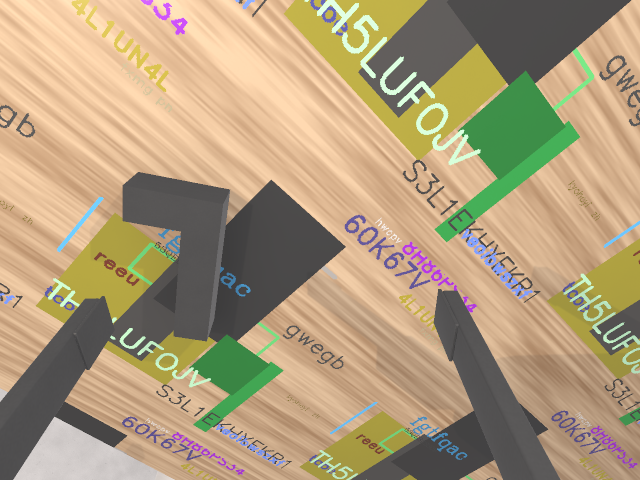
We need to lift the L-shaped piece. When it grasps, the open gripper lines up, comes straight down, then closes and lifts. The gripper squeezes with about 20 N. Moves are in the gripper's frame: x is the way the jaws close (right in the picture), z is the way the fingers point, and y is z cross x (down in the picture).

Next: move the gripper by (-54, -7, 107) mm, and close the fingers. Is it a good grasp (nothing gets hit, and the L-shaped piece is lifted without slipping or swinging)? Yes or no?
No
